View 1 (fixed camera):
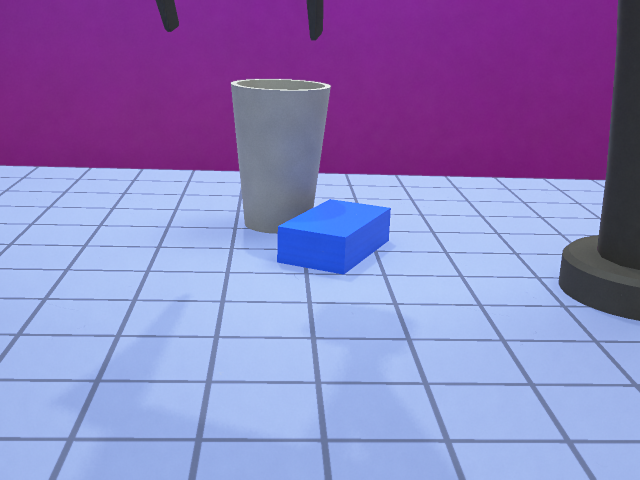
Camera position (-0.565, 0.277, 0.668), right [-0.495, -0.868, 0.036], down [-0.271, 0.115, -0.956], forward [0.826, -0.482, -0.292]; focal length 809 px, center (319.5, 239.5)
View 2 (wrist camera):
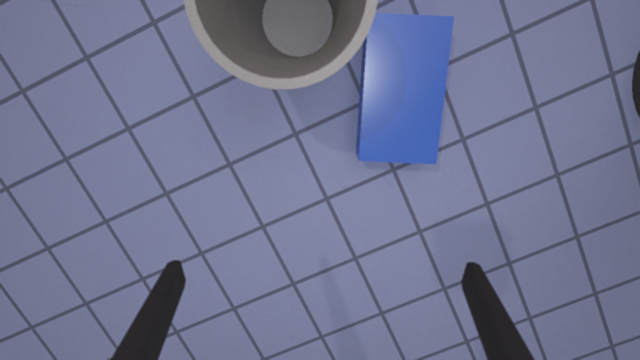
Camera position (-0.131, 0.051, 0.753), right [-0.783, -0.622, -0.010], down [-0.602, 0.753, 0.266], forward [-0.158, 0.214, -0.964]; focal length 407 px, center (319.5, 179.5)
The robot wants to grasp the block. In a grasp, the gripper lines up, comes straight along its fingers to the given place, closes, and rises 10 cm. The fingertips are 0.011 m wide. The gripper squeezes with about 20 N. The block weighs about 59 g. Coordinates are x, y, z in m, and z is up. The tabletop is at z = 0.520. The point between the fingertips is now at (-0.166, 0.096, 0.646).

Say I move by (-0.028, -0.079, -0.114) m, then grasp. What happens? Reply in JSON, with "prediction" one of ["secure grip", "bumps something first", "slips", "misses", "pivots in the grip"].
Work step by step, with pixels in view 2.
Open fingertips: (380, 91) and (534, 92)
Their height above the table: 0.012 m
Way in: a finger hits the block at (379, 108).
Answer: {"prediction": "bumps something first"}
